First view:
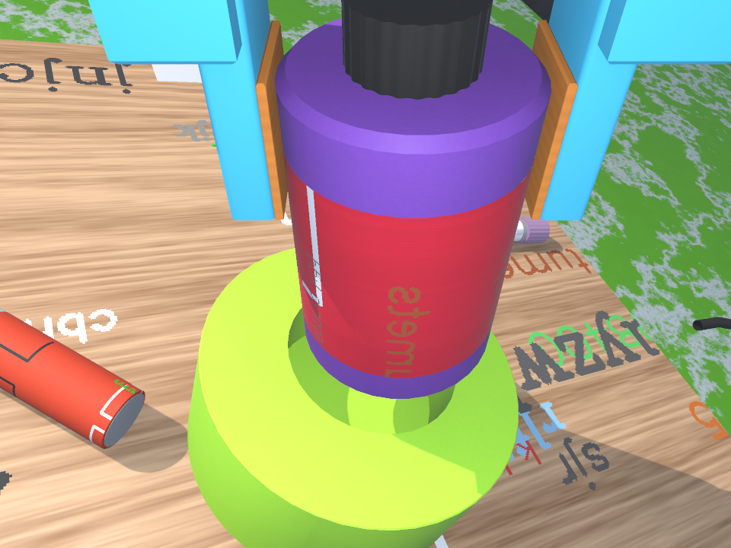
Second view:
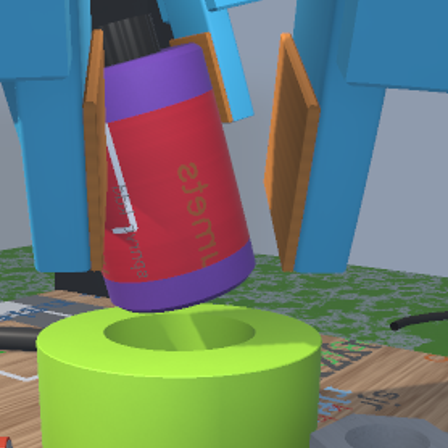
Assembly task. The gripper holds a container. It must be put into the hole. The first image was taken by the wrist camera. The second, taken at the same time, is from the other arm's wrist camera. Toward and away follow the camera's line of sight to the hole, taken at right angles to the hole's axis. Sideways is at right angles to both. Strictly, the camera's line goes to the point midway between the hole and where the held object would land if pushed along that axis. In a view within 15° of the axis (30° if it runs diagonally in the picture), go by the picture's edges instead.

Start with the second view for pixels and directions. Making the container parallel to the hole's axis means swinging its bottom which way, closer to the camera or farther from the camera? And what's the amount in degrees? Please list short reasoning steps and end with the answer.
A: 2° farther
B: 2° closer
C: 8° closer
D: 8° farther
If it were straight, the container would be seen about 79° from end-on
It's seen about 71° from end-on
Its top leans 79 - 71 = 8° closer to the camera, so its bottom points farther from the camera
Answer: C
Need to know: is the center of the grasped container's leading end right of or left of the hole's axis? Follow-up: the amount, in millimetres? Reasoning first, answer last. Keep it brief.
Bottom at (183, 283), hole at (179, 330)
Gap along the axis ≈ 15.8 mm
Pushed straight in, it lands at (184, 330)
Its miss has a component of 4.5 px right
Scale that way ≈ 3.03 px/mm
Offset = 4.5 / 3.03 = 1.5 mm
Answer: Right, 1.5 mm
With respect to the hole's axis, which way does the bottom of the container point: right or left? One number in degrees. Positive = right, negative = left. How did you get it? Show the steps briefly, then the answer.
Bottom at (183, 283)
50 mm back along its center line: (142, 135)
If it were straight, that would be at (182, 128)
The difference has a component of 39.4 px left
At about 3.22 px/mm, that's 39.4 / 3.22 = 12.2 mm
Its top leans asin(12.2 / 50) = 14° that way, so its bottom points right
Answer: +14
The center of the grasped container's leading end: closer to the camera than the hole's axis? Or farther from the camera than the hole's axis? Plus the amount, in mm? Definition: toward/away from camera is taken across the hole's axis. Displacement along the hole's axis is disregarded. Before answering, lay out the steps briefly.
The second view: bottom at (183, 283), hole at (179, 330)
The first view: bottom at (396, 323), hole at (374, 353)
Let g be the gap along the axis, d the offset away from the second view's camera, and s the offset to the right in the second view
s ≈ 1.5 mm
In the second view it looks 15.2 mm out along the axis: 0.97 g + 0.25 d = 15.2
In the first view it looks 9.8 mm out along the axis: 0.64 g + 0.77 d - 0.08 s = 9.8
Solving: g = 15.7 mm, d = -0.2 mm
Answer: Closer, 0.2 mm
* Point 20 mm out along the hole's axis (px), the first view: (396, 310)
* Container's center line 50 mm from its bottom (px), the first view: (405, 172)
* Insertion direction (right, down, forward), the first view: [-0.29, 0.66, 0.69]
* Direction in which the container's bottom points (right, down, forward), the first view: [0.00, 0.68, 0.73]
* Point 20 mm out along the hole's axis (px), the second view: (179, 270)
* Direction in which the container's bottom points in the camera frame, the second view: [0.27, 0.89, 0.38]
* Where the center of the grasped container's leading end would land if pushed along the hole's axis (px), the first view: (378, 356)
